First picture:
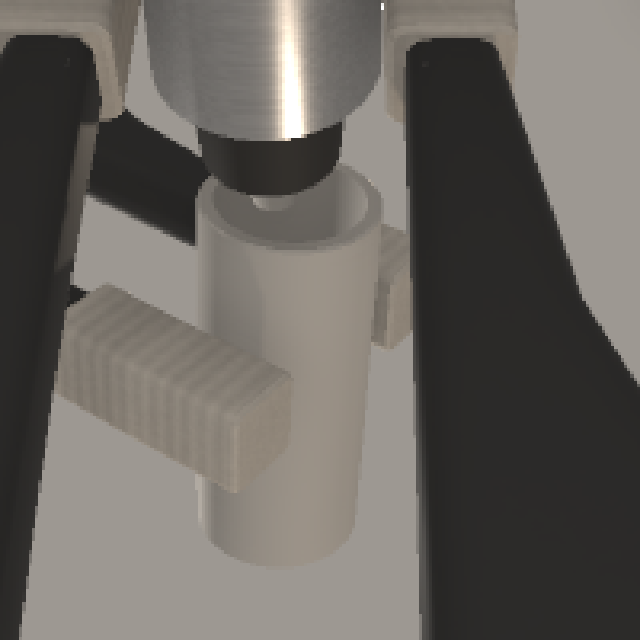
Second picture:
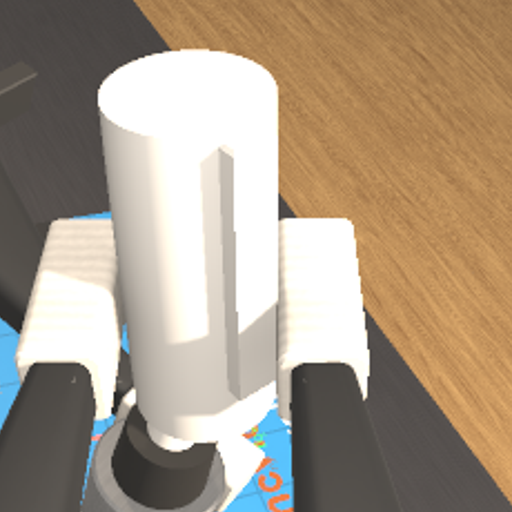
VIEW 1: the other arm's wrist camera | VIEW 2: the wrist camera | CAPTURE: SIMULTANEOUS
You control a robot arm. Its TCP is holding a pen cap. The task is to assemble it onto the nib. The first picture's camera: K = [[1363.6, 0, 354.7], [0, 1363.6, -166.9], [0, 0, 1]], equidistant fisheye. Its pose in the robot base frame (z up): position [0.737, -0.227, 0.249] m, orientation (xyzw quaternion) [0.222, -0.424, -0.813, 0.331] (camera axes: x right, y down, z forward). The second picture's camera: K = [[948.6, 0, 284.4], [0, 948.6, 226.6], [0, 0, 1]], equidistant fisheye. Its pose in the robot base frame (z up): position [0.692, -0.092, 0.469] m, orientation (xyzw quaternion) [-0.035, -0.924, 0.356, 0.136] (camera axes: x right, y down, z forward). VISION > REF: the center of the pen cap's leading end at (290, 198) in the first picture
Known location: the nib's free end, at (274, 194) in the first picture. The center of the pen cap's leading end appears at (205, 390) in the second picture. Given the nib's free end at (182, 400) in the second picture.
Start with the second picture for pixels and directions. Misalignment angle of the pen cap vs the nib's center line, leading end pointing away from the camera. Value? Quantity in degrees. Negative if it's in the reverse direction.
-2.5

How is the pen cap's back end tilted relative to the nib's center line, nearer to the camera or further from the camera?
further

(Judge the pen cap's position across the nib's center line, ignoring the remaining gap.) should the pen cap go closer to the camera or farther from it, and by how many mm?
closer to the camera, 1 mm

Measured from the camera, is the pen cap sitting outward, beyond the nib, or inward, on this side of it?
Outward
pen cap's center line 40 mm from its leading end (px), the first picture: (278, 468)
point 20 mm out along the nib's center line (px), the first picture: (281, 309)
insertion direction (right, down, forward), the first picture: [0.00, -0.84, -0.55]
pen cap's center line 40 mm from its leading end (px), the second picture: (190, 149)
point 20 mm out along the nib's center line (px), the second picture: (212, 310)
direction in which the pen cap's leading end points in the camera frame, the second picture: [-0.01, 0.79, 0.61]
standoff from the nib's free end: 3 mm
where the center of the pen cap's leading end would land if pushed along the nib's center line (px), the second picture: (200, 402)
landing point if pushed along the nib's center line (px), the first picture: (289, 179)

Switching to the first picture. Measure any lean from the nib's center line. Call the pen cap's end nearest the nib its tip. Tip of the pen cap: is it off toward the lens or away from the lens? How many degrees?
Away from the lens, 15.4°

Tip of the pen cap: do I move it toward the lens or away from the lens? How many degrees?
Toward the lens, 15.4°
